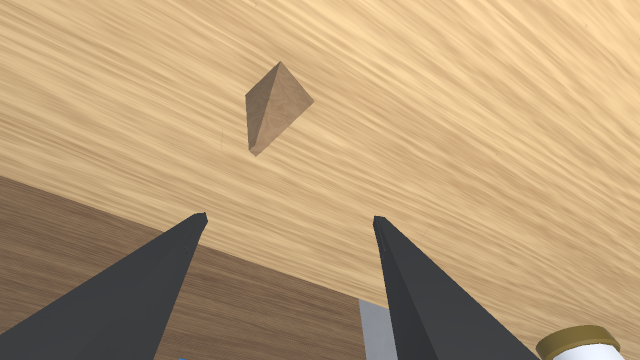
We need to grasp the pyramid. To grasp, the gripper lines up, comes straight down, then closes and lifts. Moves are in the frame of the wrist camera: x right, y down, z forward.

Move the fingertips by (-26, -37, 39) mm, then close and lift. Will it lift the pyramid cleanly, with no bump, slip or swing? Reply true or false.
false

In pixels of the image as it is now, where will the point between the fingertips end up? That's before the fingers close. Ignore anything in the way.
(250, 140)

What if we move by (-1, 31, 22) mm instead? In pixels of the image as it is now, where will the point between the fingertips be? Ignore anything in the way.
(294, 276)

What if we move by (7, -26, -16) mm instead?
(306, 147)

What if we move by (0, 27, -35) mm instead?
(275, 344)
